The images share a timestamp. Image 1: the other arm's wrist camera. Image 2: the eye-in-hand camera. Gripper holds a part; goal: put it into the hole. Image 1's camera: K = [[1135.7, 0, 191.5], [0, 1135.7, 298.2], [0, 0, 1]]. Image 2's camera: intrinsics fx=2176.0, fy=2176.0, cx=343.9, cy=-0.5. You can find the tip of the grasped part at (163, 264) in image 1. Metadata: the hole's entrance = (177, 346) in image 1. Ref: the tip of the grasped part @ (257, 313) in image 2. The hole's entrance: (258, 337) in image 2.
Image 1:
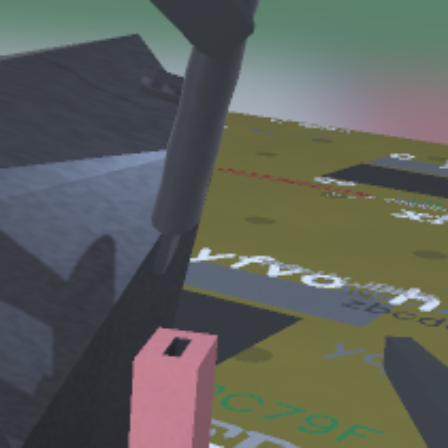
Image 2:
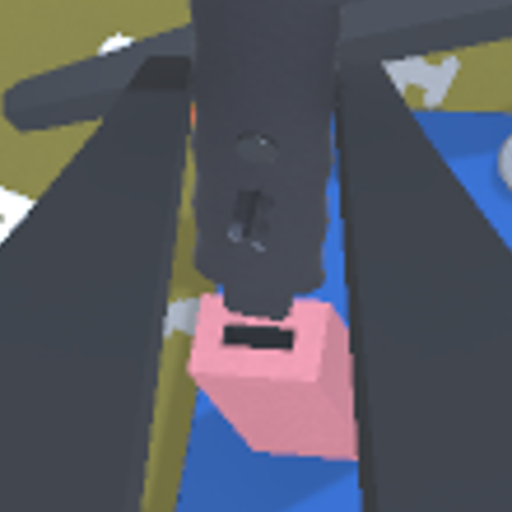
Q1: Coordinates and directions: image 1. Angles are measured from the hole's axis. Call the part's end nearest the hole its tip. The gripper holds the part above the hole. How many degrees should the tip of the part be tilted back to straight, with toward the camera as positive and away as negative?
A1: +16°

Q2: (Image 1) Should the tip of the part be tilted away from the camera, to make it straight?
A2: No

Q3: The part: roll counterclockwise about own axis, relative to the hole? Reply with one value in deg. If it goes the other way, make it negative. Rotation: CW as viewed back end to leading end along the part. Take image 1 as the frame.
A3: 0

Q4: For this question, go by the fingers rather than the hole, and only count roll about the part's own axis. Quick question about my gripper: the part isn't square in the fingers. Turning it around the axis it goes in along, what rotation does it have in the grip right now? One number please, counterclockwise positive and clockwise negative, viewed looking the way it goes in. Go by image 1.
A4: -10°

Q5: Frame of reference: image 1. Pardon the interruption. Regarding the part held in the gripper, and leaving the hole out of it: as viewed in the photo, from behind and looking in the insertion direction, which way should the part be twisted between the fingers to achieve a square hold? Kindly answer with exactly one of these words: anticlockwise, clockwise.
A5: anticlockwise

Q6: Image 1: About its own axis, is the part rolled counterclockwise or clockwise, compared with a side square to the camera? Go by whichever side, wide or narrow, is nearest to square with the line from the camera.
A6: Clockwise

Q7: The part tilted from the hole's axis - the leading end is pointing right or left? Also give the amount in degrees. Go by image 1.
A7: Left, 9°

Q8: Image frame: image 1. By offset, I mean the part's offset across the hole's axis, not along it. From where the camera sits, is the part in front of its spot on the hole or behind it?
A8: in front

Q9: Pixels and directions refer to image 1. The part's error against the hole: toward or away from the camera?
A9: Toward

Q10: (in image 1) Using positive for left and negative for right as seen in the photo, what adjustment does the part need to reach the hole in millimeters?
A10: -2.0 mm

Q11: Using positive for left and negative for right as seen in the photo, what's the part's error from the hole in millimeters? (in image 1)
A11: +2.0 mm
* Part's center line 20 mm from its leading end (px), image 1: (208, 89)
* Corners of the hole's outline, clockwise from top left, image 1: (176, 337), (190, 339), (178, 356), (164, 354)
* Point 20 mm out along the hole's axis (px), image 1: (190, 164)
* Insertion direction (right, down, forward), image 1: [-0.07, 0.95, 0.29]
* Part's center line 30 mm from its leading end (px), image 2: (264, 76)
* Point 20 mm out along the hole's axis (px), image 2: (189, 242)
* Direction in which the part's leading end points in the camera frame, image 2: [-0.05, 0.64, 0.77]
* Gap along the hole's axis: 9.8 mm
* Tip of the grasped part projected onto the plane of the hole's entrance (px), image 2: (288, 356)
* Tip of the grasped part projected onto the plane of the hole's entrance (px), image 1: (157, 353)

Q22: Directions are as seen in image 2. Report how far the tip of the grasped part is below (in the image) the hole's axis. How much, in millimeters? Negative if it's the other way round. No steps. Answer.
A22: 1.9

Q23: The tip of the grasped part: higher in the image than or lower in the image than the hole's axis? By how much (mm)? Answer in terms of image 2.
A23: Lower, 1.9 mm
